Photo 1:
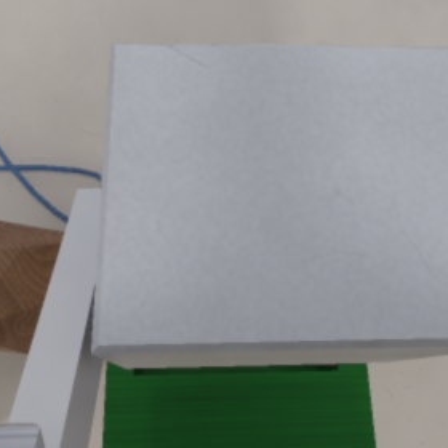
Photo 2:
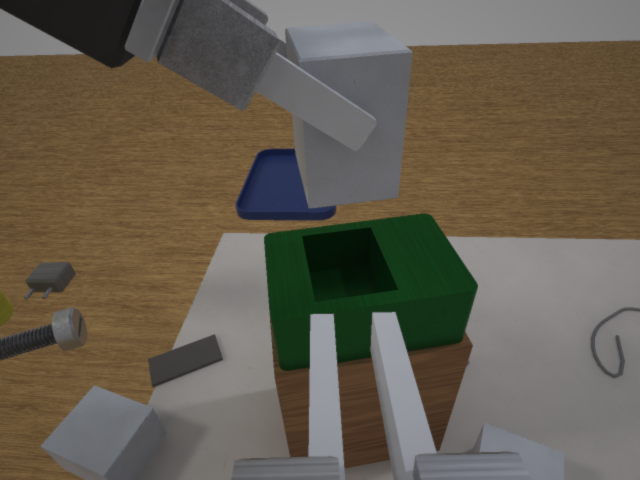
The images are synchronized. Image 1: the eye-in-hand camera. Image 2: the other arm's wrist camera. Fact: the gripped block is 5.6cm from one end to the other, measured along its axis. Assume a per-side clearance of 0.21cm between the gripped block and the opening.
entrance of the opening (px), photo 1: (234, 288)
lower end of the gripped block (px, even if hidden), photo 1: (253, 262)
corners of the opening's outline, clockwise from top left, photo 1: (139, 213), (323, 211), (338, 370), (133, 375)
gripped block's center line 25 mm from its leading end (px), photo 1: (270, 235)
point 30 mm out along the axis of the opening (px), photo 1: (244, 270)
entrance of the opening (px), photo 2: (345, 260)
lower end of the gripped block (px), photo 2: (342, 175)
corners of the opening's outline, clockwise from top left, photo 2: (301, 236), (370, 227), (398, 289), (315, 302)
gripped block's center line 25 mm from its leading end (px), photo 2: (341, 121)
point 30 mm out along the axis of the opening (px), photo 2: (345, 214)
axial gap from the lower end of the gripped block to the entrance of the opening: 51.5 mm
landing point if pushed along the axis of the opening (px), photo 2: (342, 261)
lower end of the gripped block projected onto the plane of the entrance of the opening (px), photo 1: (234, 295)
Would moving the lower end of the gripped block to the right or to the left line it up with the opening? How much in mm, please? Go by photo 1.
0.0 mm
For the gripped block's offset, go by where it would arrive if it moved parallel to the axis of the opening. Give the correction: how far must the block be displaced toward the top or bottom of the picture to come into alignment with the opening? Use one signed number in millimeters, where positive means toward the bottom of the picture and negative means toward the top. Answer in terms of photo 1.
-1.8 mm
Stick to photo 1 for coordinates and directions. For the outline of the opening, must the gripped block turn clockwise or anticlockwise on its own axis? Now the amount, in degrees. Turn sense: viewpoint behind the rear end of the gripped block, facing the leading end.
0°
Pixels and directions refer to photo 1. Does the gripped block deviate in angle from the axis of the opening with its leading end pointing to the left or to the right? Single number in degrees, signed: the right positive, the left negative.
-1
